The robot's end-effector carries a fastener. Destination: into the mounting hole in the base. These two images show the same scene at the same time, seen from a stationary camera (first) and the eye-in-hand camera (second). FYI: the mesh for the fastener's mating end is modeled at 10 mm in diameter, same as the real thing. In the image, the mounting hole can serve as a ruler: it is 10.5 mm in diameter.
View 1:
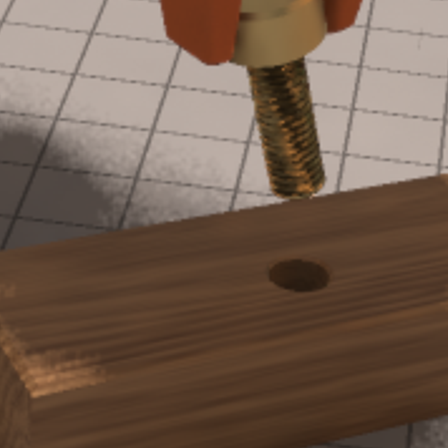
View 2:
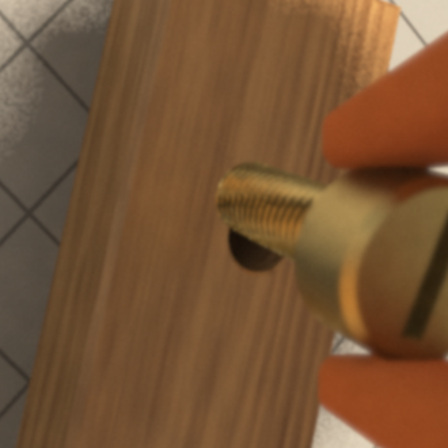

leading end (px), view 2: [246, 196]

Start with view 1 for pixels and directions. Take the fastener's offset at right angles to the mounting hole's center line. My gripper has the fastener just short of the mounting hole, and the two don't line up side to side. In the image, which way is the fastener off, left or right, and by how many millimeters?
Left, 1.8 mm

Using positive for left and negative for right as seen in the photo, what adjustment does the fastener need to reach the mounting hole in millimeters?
-1.8 mm
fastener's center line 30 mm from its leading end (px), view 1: [271, 40]
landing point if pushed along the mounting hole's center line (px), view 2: [208, 201]
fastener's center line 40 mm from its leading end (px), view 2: [428, 272]

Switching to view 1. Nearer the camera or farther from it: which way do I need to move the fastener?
Nearer the camera.
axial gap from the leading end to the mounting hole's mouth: 11.4 mm

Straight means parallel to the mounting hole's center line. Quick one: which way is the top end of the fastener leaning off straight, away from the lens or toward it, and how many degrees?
Toward the lens, 7°

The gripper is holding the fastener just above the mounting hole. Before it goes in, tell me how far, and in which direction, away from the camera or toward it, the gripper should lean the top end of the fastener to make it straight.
7 degrees, away from the camera
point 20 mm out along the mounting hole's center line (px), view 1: [309, 172]
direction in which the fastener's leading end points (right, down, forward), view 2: [-0.24, -0.26, 0.93]
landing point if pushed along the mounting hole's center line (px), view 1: [292, 240]
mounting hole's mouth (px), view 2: [260, 237]
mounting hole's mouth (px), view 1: [299, 273]
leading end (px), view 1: [298, 184]
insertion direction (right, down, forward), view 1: [-0.12, 0.88, 0.46]
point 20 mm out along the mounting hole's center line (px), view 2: [340, 235]

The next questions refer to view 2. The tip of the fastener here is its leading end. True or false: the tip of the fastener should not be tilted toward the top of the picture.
True
